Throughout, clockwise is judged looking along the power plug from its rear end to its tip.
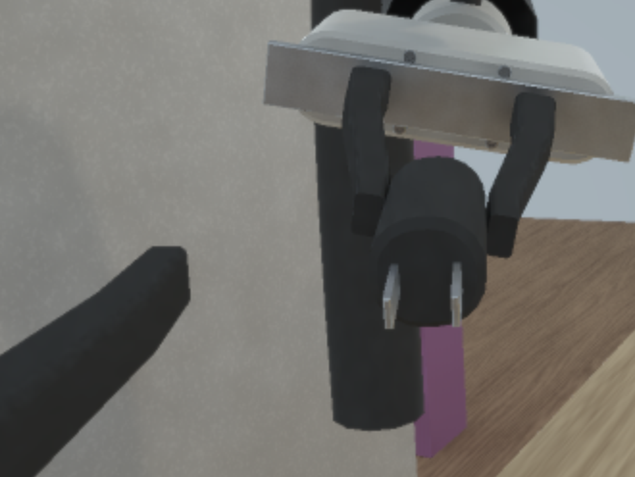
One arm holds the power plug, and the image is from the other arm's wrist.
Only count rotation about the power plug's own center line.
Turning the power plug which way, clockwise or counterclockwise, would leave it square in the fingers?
Counterclockwise

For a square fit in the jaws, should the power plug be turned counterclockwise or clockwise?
Counterclockwise
